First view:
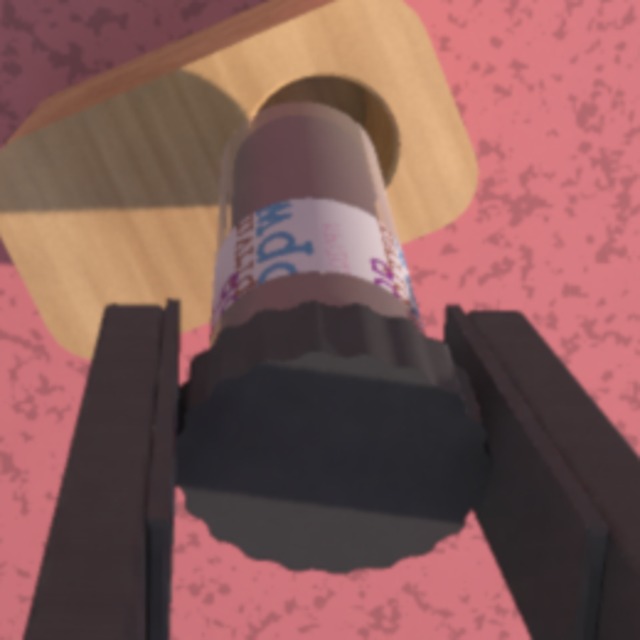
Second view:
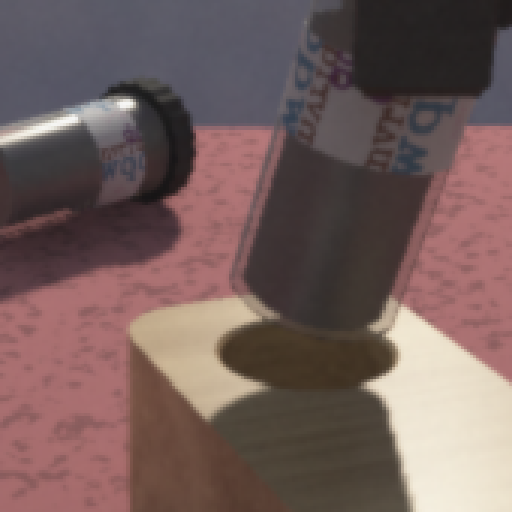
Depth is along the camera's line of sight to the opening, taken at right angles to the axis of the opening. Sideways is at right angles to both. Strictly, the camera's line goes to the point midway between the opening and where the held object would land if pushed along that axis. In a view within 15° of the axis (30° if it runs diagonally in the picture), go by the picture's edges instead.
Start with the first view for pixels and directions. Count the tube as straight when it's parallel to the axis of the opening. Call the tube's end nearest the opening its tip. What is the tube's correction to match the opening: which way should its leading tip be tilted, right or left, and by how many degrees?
Left, 9 degrees

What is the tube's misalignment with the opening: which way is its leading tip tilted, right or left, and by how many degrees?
Right, 9 degrees

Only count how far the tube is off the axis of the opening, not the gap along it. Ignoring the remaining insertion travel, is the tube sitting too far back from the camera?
No.

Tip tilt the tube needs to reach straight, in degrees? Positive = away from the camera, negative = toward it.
+11°

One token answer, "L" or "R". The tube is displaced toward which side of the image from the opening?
L

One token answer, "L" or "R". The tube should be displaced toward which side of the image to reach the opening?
R

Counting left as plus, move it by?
-4.5 mm
